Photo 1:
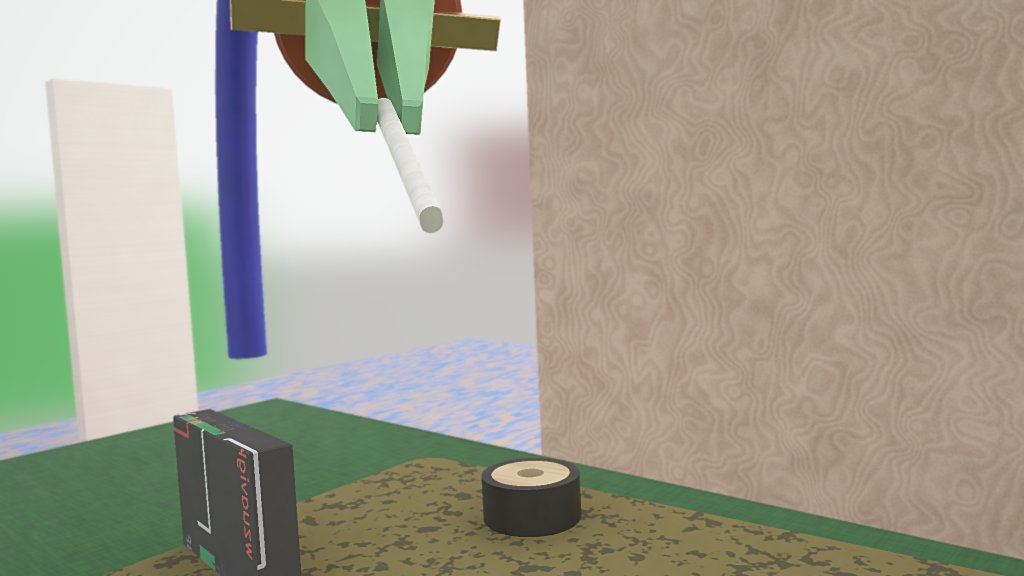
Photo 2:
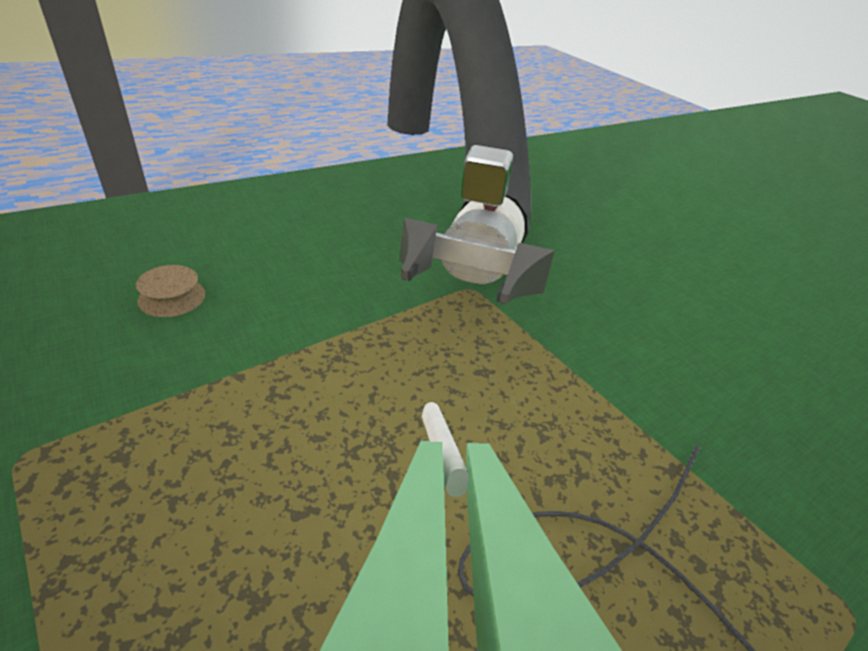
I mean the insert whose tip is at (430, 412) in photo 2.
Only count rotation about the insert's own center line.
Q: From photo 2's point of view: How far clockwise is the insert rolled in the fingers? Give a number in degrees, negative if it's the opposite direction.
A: 12.9
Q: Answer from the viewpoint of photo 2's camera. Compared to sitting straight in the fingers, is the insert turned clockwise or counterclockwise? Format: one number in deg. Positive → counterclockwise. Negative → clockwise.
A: -12.9
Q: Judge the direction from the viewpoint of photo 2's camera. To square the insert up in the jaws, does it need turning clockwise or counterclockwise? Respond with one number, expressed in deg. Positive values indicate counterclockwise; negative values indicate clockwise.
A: 12.9
